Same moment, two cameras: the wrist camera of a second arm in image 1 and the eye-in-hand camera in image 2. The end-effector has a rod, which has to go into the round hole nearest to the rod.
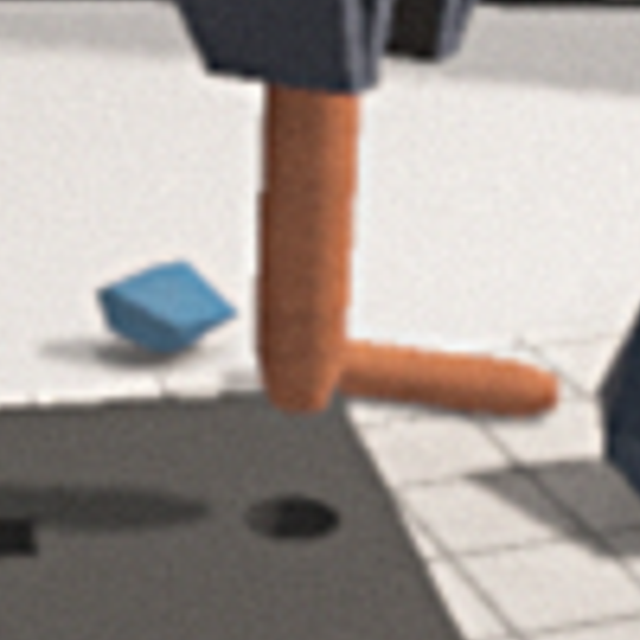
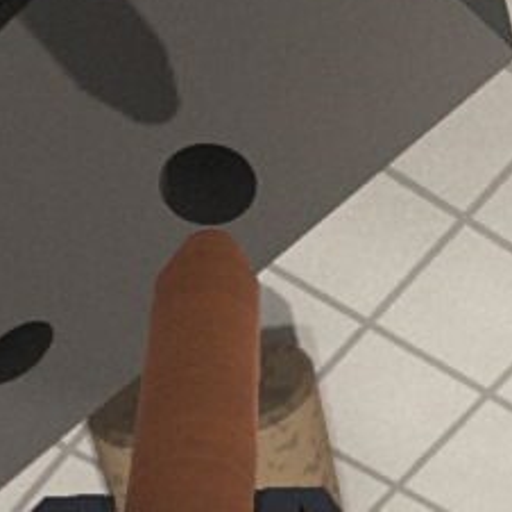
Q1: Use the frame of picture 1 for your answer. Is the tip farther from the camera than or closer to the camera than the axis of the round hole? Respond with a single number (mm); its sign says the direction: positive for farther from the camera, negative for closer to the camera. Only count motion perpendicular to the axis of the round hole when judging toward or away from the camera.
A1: 1

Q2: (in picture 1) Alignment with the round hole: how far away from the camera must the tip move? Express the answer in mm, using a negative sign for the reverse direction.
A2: -1

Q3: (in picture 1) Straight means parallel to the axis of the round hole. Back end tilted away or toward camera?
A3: away

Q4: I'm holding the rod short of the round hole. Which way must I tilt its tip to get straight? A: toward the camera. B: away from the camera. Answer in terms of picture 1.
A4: B

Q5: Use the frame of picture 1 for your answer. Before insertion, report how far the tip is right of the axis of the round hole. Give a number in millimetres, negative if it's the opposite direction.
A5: 0

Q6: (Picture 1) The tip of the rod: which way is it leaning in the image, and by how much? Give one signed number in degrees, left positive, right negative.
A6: 2°
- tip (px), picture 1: (297, 402)
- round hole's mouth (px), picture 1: (292, 518)
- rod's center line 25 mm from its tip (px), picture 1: (309, 149)
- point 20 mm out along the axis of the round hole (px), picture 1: (295, 327)
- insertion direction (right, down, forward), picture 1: [-0.01, 0.94, 0.35]
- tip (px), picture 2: (210, 254)
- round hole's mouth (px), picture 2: (208, 184)
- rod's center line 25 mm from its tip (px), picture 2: (193, 464)
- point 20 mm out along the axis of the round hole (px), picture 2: (186, 319)
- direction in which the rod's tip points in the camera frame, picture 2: [-0.08, -0.42, 0.90]
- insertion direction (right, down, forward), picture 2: [-0.05, -0.41, 0.91]
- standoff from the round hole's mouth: 12 mm
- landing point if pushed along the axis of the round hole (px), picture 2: (221, 180)
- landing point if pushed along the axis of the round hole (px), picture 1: (295, 512)
